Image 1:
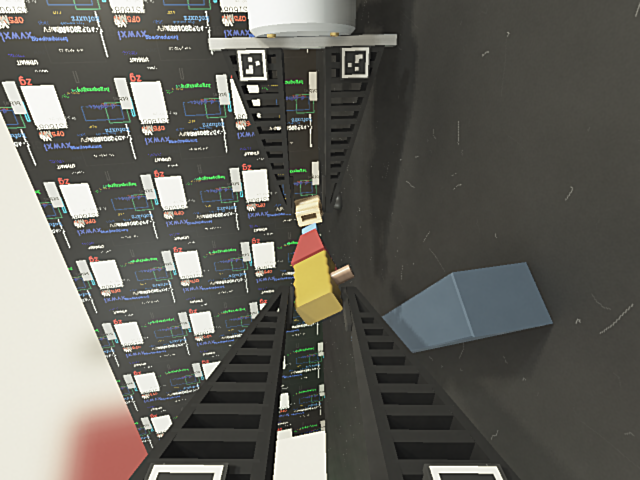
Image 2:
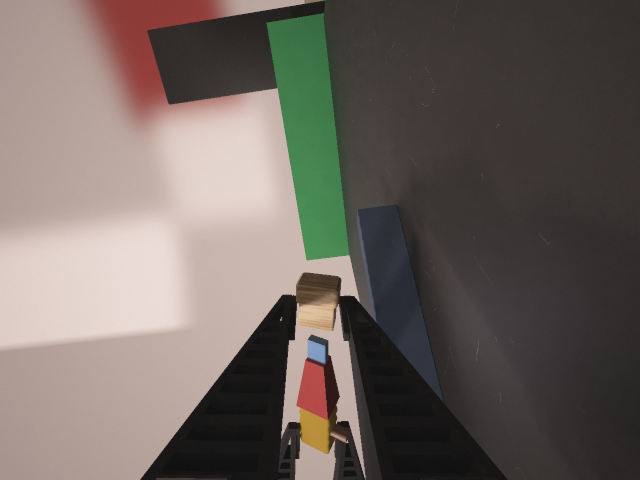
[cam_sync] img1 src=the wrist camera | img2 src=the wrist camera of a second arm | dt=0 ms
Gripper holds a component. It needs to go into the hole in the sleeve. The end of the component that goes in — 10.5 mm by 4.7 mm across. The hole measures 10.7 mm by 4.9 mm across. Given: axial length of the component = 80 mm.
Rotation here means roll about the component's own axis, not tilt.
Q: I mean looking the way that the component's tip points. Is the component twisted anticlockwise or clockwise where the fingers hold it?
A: anticlockwise

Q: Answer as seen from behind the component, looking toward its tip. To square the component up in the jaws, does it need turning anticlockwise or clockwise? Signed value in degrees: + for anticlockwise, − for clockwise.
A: -30.0

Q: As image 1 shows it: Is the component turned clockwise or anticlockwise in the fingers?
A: anticlockwise
